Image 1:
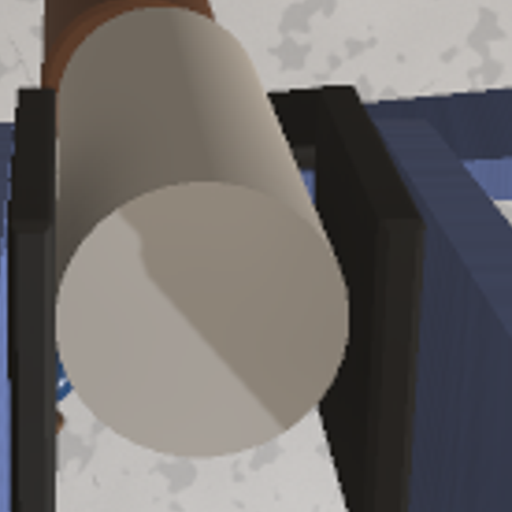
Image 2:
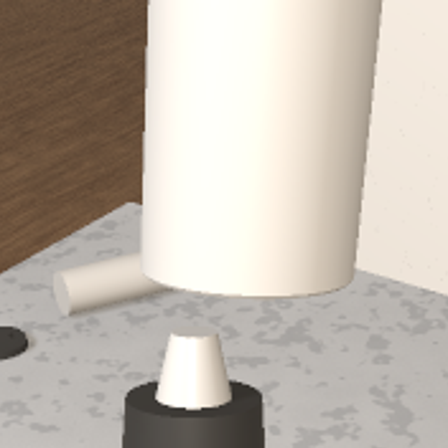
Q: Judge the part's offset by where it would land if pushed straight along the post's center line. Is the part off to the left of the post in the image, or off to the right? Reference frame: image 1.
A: It's off to the right.
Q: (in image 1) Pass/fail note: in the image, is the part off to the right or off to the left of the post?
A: Off to the right
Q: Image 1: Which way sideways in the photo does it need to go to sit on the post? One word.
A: left
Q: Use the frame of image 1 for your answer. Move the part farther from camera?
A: Yes
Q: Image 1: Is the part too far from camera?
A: No
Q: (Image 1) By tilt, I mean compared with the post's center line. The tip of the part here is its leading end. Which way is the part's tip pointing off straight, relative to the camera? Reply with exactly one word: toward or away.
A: away
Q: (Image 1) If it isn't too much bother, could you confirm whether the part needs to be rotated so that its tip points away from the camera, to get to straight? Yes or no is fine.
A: No
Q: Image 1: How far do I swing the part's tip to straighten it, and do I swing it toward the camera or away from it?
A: 2°, toward the camera
